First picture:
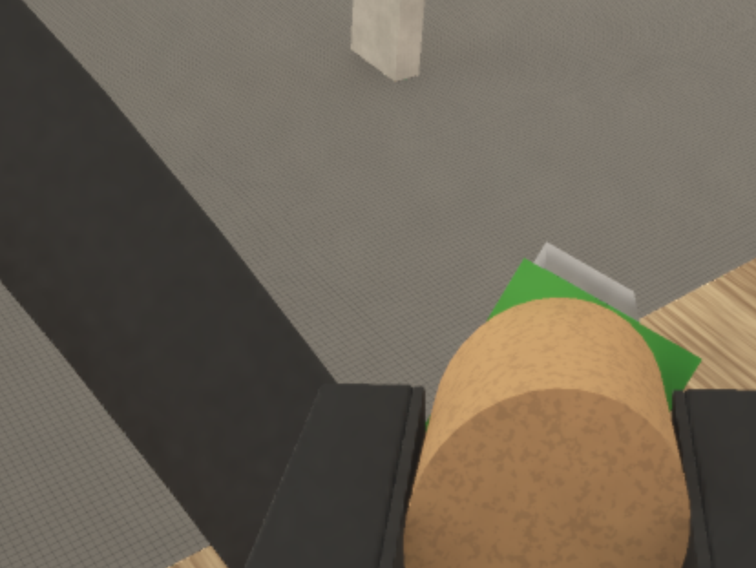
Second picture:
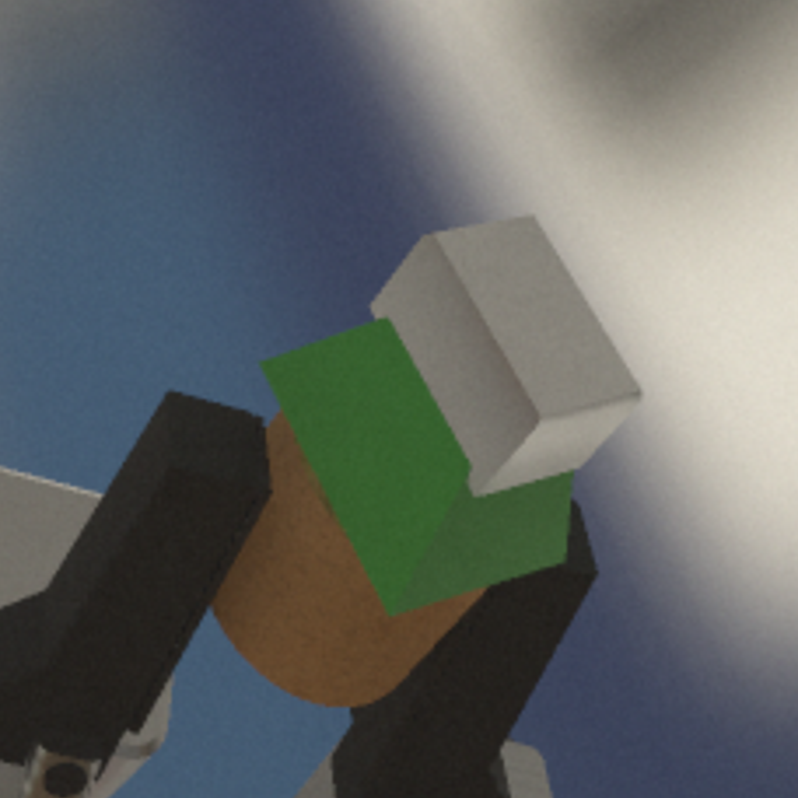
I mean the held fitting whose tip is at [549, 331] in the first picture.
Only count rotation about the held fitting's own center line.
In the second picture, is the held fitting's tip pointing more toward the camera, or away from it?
Toward
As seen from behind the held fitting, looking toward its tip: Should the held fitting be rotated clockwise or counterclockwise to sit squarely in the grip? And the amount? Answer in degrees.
Counterclockwise, 29°
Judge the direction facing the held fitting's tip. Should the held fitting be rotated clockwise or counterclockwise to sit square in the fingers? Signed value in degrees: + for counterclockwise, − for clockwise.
-29
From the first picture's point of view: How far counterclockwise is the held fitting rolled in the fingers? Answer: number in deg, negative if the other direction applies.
-29
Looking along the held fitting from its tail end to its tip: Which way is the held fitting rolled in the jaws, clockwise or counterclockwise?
Clockwise
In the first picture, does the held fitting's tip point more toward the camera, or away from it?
Away
